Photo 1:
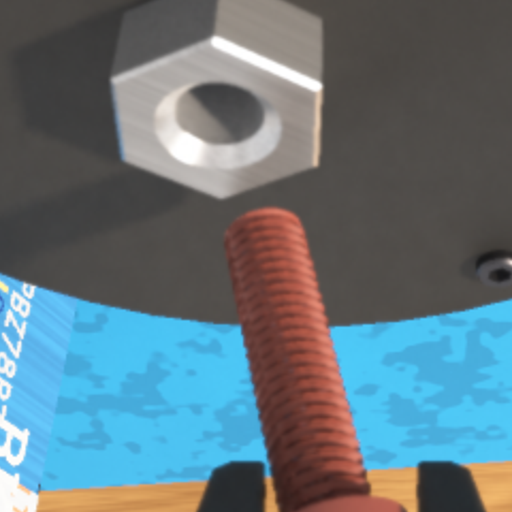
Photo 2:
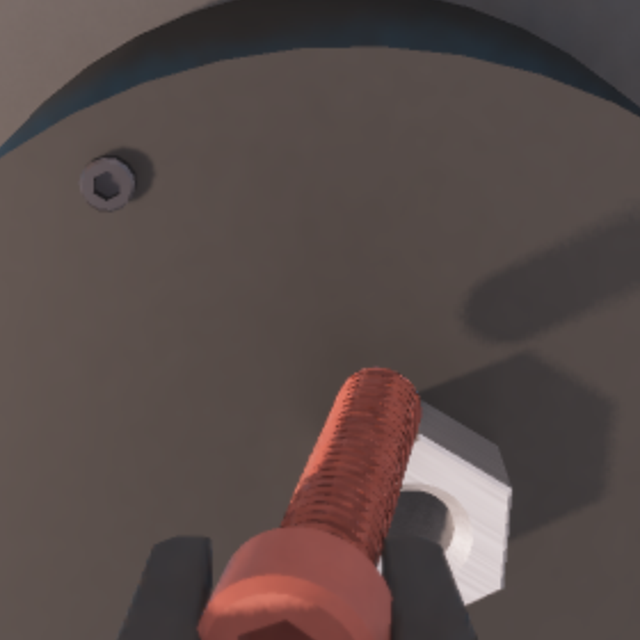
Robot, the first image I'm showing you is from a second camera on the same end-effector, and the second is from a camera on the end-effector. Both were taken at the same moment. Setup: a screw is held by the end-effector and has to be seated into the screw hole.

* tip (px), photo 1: (262,232)
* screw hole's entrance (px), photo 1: (217,127)
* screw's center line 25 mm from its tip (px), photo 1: (315,462)
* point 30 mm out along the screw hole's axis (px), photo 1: (184,434)
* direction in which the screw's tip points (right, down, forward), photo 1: [-0.23, -0.67, 0.71]
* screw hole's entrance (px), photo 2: (413,537)
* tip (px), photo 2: (380,404)
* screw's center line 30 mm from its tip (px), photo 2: (310,595)
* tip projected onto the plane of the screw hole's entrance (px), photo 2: (379,400)
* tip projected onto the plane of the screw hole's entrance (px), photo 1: (263,225)
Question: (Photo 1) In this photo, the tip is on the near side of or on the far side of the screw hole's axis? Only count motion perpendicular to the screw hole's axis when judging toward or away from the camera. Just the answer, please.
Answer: far side
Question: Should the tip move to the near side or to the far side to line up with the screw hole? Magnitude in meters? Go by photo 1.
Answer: near side, 0.0137 m
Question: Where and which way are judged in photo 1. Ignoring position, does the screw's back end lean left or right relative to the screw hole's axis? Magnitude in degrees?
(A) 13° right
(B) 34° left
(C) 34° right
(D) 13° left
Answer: A
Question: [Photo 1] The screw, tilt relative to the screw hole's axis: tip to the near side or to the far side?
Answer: far side
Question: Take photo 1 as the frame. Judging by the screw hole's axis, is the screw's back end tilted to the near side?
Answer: yes
